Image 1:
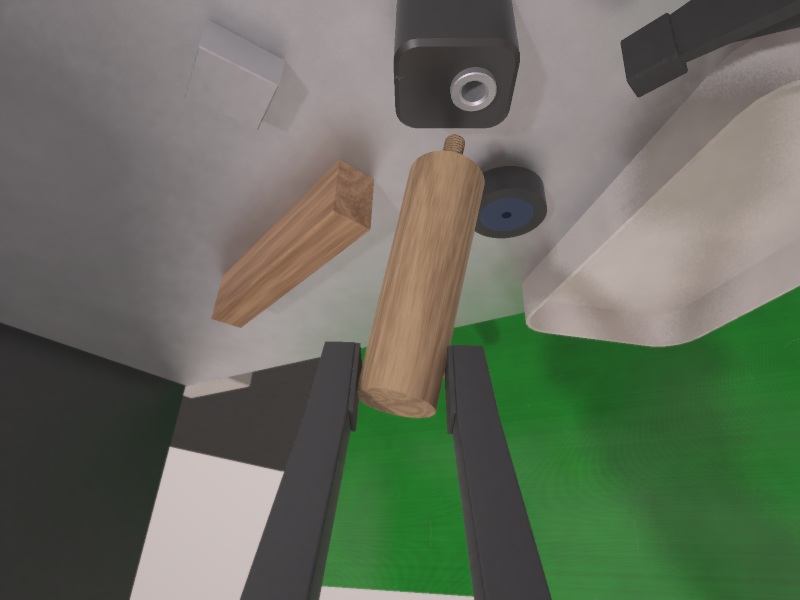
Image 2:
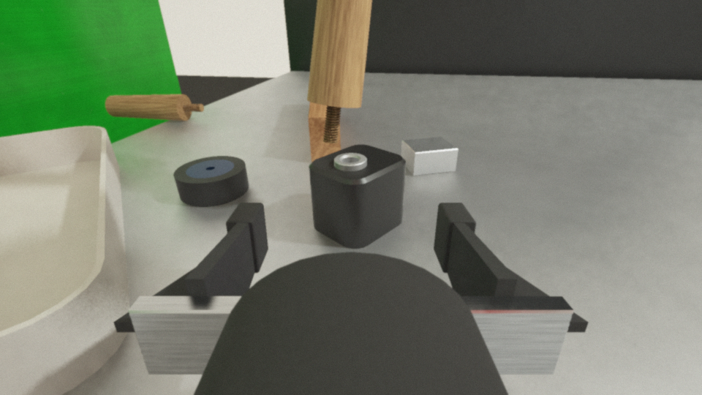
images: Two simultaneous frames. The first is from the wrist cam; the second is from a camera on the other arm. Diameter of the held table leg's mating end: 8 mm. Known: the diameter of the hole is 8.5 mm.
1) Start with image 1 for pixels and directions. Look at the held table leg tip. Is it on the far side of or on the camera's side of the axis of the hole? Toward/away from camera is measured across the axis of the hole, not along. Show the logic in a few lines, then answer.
Image 1: tip at [455, 141], hole at [473, 93]
Image 2: tip at [330, 142], hole at [350, 158]
Let g be the gap along the axis, d the offset away from image 1's camera, and s the offset to the right in image 1
s ≈ -7.6 mm
In image 1 it looks 16.0 mm out along the axis: 0.62 g + 0.79 d + 0.03 s = 16.0
In image 2 it looks 8.8 mm out along the axis: 0.93 g + 0.23 d - 0.3 s = 8.8
Solving: g = 2.4 mm, d = 18.7 mm
Answer: far side

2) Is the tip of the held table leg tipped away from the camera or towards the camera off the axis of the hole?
away

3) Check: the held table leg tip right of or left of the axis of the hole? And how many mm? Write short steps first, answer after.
Tip at [455, 141], hole at [473, 93]
Gap along the axis ≈ 2.5 mm
Pushed straight in, it lands at [454, 137]
Its miss has a component of 21.0 px left
Scale that way ≈ 2.78 px/mm
Offset = 21.0 / 2.78 = 7.6 mm
Answer: left, 7.6 mm

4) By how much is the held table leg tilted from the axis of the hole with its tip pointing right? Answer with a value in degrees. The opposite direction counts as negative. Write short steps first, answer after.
Tip at [455, 141]
50 mm back along its center line: [431, 246]
If it were straight, that would be at [459, 250]
The difference has a component of 27.8 px left
At about 3.06 px/mm, that's 27.8 / 3.06 = 9.1 mm
Its tail end leans asin(9.1 / 50) = 10° that way, so its tip points right
Answer: 10
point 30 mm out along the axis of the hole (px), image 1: [478, 156]
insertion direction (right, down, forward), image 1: [0.03, -0.87, 0.49]
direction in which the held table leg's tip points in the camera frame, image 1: [0.21, -0.84, 0.49]
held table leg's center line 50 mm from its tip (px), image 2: [340, 37]
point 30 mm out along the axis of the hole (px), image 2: [348, 95]
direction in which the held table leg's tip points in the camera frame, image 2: [-0.12, 0.92, 0.36]
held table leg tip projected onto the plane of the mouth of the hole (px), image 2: [330, 146]
